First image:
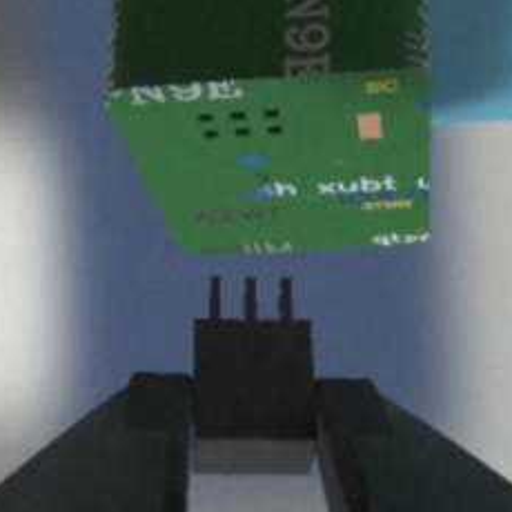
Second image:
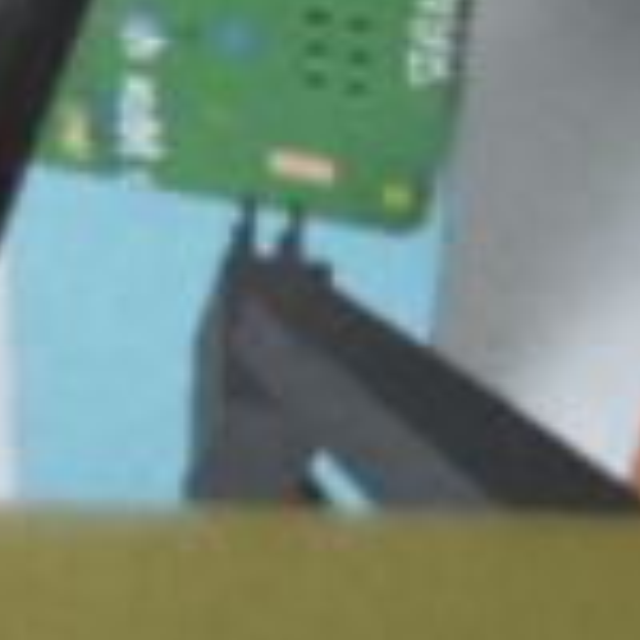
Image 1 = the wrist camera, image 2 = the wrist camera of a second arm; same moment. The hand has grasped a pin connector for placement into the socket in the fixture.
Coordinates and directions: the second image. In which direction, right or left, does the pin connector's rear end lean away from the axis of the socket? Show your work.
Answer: Tip at x=261, y=231
20 mm back along its center line: x=259, y=396
If it were straight, that would be at x=215, y=384
The difference has a component of 45.8 px right
At about 10.02 px/mm, that's 45.8 / 10.02 = 4.6 mm
Its rear end leans asin(4.6 / 20) = 13° that way, so its tip points left
=> right
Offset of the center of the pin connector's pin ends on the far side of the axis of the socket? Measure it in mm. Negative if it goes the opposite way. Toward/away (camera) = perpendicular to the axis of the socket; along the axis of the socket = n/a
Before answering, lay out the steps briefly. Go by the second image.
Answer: The second image: tip at x=261, y=231, socket at x=338, y=56
The first image: tip at x=249, y=289, socket at x=240, y=124
Let g be the gap along the axis, d the offset away from the second image's camera, and s the offset to the right in the second image
s ≈ -2.7 mm
In the second image it looks 19.9 mm out along the axis: 0.72 g + 0.7 d = 19.9
In the first image it looks 1.7 mm across the axis (right is positive): 1.0 d - 0.01 s = 1.7
Solving: g = 26.0 mm, d = 1.7 mm
=> +1.7
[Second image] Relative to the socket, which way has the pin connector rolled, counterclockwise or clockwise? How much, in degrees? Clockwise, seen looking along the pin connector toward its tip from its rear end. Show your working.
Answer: Across its tip, its midline runs from x=231, y=227 to x=291, y=235
Matched to the socket, that would run from x=230, y=230 to x=292, y=231
So it's rolled about 11° clockwise
=> clockwise, 11°
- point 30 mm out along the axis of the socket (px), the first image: x=237, y=308
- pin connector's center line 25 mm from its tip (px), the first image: x=252, y=444
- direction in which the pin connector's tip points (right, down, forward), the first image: [0.01, -0.80, 0.59]
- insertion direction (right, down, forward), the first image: [0.03, -0.92, 0.39]
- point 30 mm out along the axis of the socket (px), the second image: x=280, y=257
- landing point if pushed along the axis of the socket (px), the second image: x=313, y=59
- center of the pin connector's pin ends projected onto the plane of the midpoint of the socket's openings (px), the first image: x=251, y=133
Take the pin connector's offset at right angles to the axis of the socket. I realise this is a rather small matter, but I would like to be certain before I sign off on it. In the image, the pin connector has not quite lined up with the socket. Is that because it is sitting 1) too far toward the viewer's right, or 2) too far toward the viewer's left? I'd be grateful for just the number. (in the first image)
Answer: 1
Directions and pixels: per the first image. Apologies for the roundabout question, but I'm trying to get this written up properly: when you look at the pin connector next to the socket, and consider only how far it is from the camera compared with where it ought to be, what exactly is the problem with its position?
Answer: It's too far from the camera
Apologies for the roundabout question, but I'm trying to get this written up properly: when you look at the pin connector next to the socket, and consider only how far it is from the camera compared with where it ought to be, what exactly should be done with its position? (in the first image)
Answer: Move it closer to the camera
